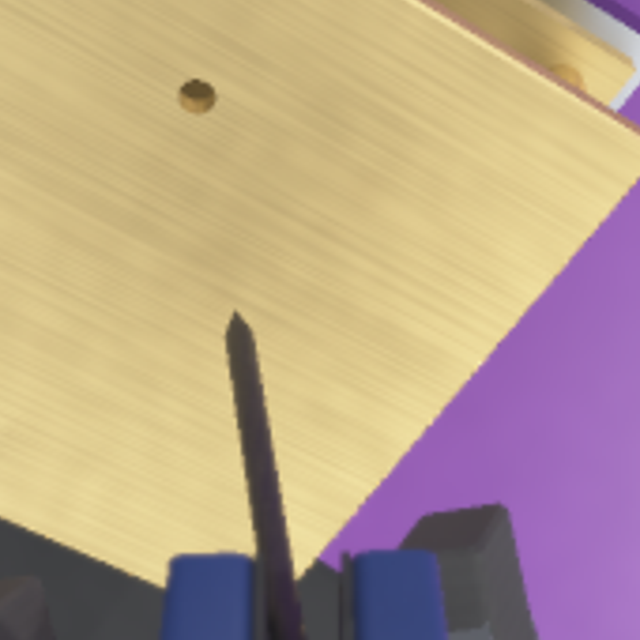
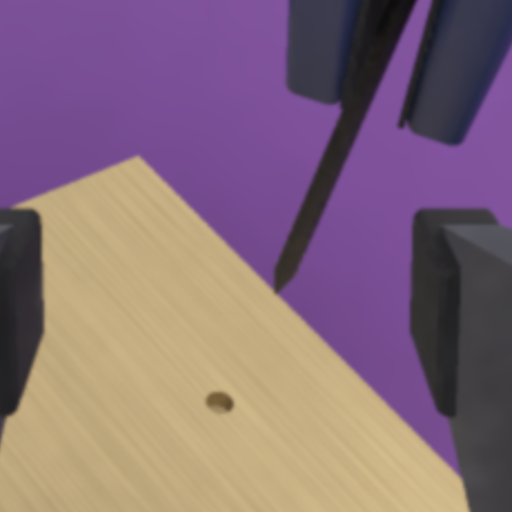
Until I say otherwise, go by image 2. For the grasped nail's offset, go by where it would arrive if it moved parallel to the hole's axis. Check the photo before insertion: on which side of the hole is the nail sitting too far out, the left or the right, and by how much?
The right, 3.1 mm
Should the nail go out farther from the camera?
Yes
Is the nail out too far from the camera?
No
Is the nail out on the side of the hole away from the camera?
No
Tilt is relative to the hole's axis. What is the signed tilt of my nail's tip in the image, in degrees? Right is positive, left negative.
-6°
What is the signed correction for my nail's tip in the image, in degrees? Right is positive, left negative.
6°
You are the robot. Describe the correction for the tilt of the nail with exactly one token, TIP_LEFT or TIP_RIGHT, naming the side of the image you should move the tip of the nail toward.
TIP_RIGHT
